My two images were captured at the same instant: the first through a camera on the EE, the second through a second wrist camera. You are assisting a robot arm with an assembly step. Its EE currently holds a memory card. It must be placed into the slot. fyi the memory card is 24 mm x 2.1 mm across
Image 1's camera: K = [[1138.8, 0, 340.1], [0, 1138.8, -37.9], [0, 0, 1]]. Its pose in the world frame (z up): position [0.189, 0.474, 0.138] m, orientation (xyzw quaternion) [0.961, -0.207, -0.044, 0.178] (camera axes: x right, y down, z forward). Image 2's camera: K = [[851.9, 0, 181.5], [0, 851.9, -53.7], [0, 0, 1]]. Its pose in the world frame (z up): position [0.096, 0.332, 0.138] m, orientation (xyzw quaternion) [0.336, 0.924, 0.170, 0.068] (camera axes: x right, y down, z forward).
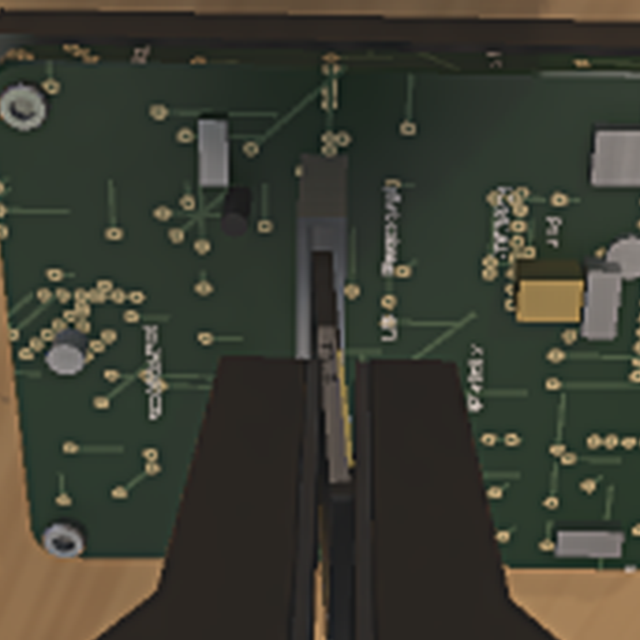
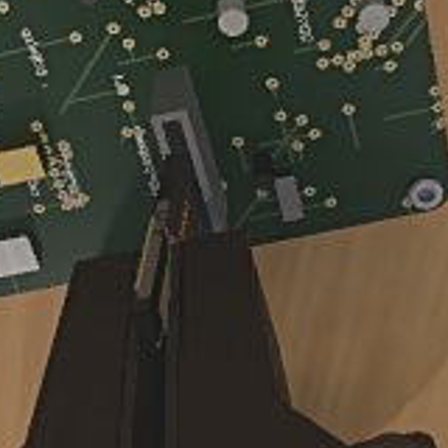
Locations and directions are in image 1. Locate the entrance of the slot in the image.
[320, 316]
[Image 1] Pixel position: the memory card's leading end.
[320, 334]
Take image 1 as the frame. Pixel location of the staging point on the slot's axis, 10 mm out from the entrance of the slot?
[318, 374]
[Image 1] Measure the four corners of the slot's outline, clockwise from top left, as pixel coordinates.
[308, 227], [334, 227], [331, 399], [307, 398]
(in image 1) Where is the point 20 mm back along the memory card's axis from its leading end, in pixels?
[332, 481]
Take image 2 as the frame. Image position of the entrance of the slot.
[190, 186]
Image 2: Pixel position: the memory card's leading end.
[192, 220]
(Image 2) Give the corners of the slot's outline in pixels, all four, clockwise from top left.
[161, 122], [179, 118], [218, 246], [201, 250]
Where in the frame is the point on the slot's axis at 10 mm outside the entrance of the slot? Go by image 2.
[190, 229]
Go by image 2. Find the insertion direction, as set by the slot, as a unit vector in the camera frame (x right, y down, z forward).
[0.01, -0.36, 0.93]
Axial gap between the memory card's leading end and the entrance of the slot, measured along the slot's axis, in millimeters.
5.6 mm
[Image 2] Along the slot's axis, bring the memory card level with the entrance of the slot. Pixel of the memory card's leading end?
[192, 196]
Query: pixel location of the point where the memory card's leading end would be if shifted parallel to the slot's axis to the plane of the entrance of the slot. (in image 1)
[322, 303]
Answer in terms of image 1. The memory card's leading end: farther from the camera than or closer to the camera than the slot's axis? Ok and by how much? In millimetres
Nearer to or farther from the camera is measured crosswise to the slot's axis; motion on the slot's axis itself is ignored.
1.9 mm closer
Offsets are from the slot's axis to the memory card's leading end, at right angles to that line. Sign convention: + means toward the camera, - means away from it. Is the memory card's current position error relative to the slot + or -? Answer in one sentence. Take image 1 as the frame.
The error is +.
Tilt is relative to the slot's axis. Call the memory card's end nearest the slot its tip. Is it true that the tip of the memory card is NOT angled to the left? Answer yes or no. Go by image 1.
no
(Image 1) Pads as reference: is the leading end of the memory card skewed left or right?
Left
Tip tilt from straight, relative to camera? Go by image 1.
4° toward the camera.
